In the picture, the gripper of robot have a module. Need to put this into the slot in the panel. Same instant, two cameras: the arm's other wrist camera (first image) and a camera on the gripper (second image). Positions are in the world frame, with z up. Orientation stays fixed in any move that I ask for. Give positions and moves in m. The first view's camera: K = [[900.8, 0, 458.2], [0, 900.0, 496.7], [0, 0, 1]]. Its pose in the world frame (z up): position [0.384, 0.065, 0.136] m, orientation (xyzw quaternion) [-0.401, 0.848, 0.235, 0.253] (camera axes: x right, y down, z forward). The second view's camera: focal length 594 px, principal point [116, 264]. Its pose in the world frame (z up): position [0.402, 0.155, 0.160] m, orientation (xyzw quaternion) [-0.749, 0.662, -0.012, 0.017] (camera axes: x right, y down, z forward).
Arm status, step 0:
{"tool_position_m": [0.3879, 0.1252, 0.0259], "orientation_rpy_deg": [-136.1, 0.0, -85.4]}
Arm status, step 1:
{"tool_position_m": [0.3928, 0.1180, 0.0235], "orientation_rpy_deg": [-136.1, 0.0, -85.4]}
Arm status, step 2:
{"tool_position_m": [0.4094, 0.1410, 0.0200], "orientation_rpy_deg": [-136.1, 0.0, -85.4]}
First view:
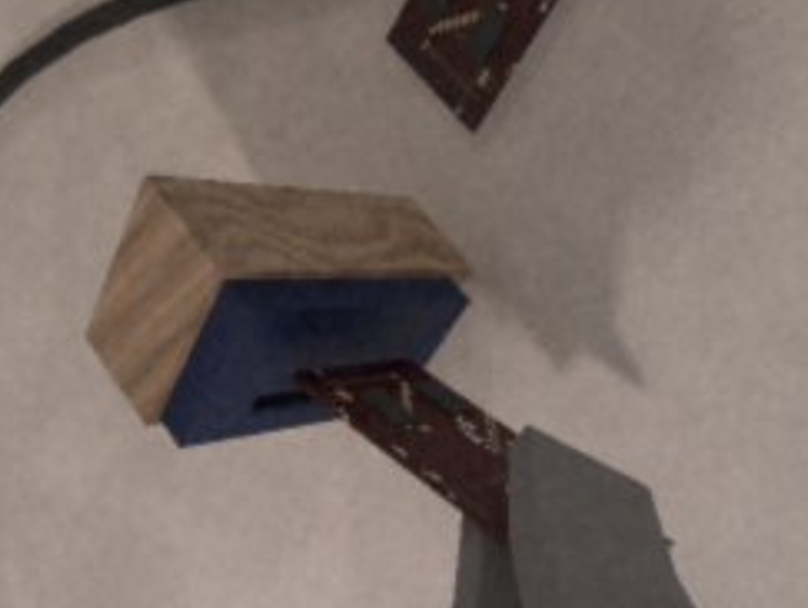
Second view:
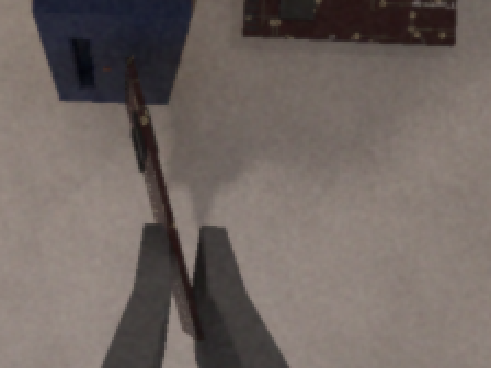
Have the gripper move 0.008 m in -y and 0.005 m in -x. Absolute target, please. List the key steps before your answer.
Now at [0.4094, 0.1410, 0.0200]
Move by [-0.0050, -0.0080, 0.0000]
x: 0.4094 - 0.0050 = 0.4044
y: 0.1410 - 0.0080 = 0.1330
z: 0.0200 + 0.0000 = 0.0200
Answer: [0.4044, 0.1330, 0.0200]
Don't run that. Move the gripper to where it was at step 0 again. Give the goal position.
[0.3879, 0.1252, 0.0259]
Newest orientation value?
[-136.1, 0.0, -85.4]
